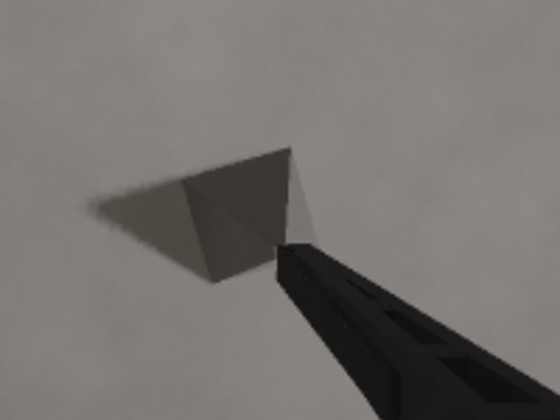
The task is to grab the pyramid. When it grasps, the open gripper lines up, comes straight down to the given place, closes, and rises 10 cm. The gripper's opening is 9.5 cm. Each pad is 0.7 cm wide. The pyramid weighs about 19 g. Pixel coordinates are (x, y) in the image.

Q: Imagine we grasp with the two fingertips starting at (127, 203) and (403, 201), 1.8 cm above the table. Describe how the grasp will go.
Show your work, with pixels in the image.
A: Way in: clear.
The fingers overlap it by 0.7 cm from their tips.
They meet a corner or a slope.
That's too steep for friction to hold.
Answer: It slips out of the fingers as they lift.
